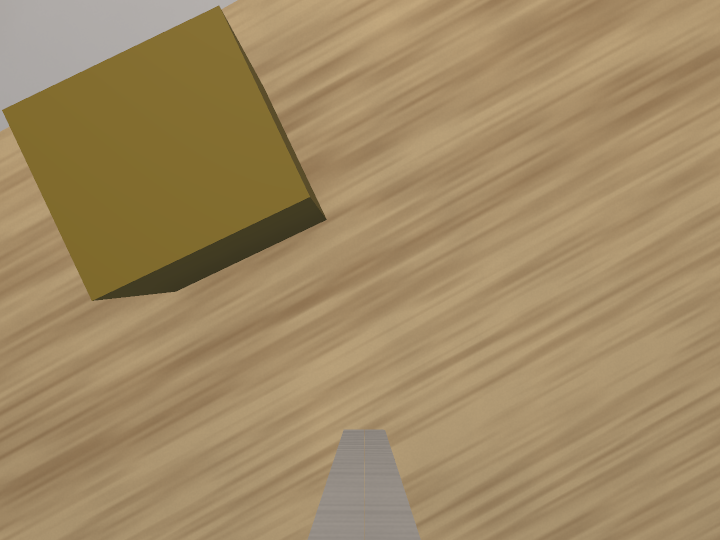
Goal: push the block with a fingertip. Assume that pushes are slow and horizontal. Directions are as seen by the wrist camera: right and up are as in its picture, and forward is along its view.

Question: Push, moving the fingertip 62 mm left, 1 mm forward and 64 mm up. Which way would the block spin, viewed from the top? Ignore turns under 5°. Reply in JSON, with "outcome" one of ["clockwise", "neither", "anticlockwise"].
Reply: {"outcome": "clockwise"}

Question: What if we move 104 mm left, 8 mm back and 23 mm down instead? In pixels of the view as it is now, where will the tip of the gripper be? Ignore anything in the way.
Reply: (0, 528)

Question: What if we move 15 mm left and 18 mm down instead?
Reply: (313, 497)
